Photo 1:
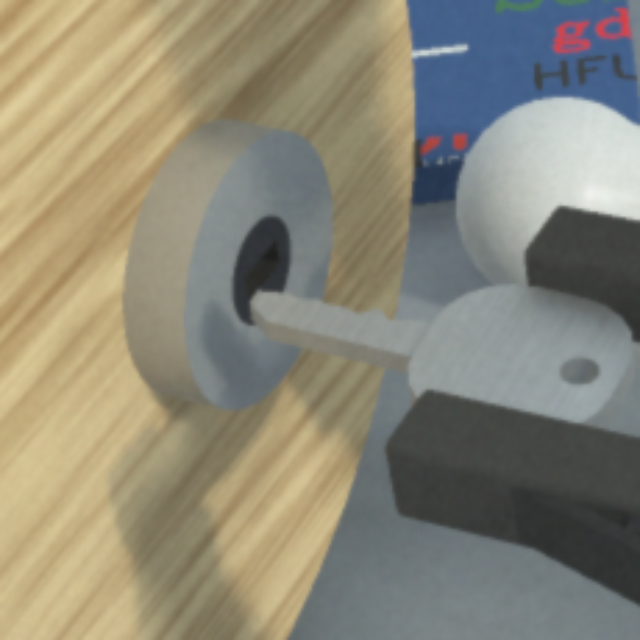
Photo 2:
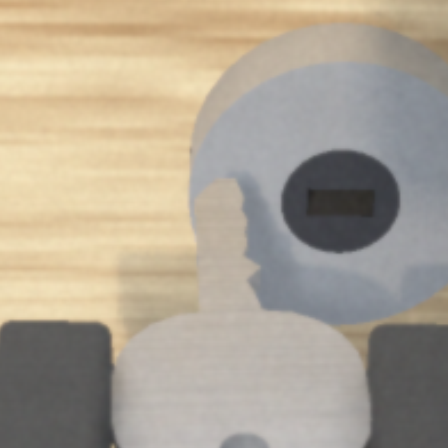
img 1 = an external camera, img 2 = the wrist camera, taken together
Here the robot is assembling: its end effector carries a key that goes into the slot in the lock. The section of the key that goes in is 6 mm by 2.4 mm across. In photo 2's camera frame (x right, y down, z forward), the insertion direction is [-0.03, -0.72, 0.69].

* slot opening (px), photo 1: (261, 270)
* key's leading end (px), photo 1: (255, 305)
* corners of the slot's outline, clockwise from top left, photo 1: (275, 239), (279, 262), (248, 301), (243, 278)
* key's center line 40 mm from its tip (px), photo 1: (619, 393)
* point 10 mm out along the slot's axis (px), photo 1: (342, 287)
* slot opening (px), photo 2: (340, 202)
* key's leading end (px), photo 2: (225, 189)
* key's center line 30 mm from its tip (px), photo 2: (241, 413)
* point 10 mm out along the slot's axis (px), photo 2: (345, 261)
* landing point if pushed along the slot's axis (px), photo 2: (226, 149)
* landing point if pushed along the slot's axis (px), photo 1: (197, 292)
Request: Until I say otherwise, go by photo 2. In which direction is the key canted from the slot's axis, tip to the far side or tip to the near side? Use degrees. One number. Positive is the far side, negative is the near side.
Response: -4
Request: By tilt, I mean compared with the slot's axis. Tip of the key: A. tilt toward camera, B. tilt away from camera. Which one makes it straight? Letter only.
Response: B
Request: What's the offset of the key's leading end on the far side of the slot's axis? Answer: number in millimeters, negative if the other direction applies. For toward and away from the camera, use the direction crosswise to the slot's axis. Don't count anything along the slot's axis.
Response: -6.3
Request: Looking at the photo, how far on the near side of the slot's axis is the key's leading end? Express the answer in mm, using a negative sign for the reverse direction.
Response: 6.3
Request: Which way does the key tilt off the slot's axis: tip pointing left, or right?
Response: left
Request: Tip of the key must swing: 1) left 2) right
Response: 2
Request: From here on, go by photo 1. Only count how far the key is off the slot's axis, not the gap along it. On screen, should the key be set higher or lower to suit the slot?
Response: higher
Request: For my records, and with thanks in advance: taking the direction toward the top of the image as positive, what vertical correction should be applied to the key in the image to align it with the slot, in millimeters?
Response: +3.7 mm
